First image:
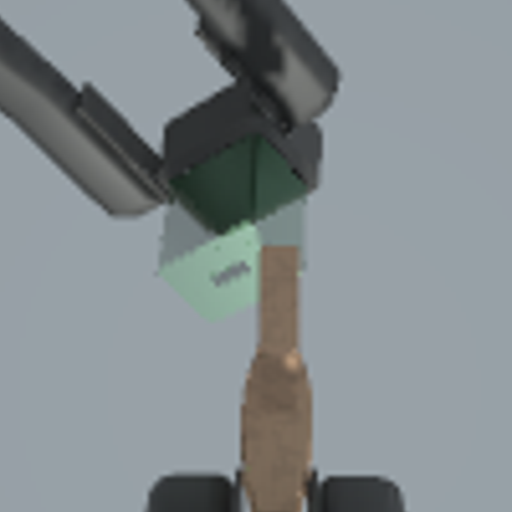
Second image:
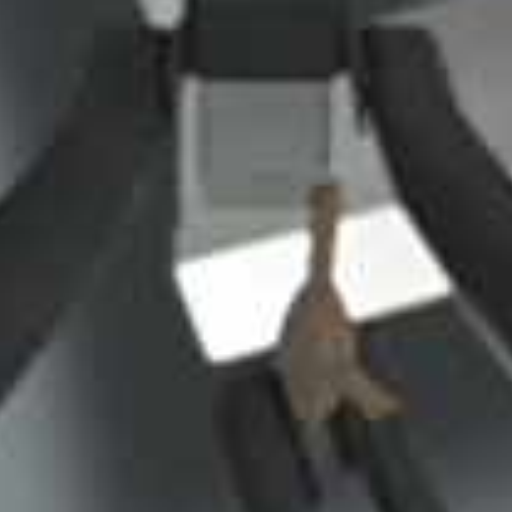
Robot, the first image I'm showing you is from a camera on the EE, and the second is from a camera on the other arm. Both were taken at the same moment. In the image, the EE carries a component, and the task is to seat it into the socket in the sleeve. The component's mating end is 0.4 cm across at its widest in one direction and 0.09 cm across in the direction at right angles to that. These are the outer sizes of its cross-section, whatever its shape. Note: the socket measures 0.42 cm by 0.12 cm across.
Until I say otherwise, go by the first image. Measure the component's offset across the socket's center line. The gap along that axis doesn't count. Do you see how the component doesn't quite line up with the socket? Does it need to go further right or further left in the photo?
It needs to go further left.

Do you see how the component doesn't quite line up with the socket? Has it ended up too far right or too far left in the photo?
It's ended up too far right.

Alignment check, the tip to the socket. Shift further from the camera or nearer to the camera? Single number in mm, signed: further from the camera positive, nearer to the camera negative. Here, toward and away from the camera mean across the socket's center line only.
4.2

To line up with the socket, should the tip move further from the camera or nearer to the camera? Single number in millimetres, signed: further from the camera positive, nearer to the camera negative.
4.2

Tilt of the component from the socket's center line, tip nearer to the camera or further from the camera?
Nearer

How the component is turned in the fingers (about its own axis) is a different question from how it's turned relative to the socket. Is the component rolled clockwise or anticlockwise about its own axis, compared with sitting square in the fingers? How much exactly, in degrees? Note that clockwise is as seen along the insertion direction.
Unclear from this view: probably between 13° clockwise and 25° anticlockwise. A closer look or another angle would help.

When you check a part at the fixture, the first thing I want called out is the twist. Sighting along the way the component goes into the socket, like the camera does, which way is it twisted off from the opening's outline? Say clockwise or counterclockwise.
clockwise

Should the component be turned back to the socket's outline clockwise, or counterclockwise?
counterclockwise
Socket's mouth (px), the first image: (230, 274)
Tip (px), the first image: (279, 249)
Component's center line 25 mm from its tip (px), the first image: (276, 461)
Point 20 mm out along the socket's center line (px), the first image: (216, 424)
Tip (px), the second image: (327, 185)
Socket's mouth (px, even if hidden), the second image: (264, 183)
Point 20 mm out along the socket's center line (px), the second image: (263, 346)
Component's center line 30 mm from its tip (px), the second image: (309, 404)
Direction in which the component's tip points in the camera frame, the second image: [0.05, -0.90, -0.43]
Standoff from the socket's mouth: 0.2 mm
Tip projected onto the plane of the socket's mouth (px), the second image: (327, 184)
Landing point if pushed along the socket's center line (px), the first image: (279, 247)
